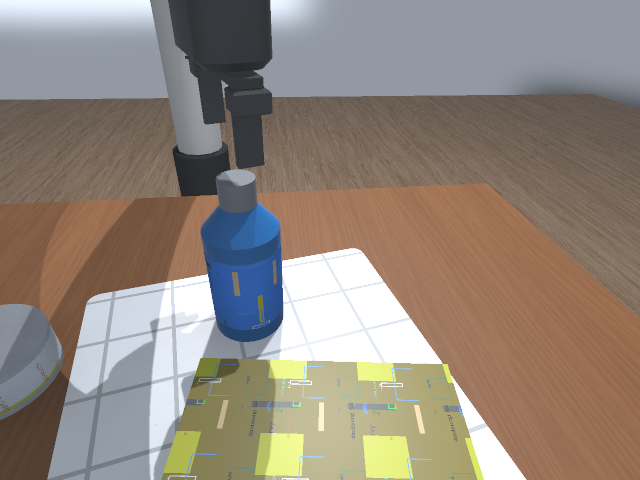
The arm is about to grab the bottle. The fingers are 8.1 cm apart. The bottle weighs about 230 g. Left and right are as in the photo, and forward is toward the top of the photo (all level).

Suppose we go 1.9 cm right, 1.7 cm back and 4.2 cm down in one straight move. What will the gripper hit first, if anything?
Nothing
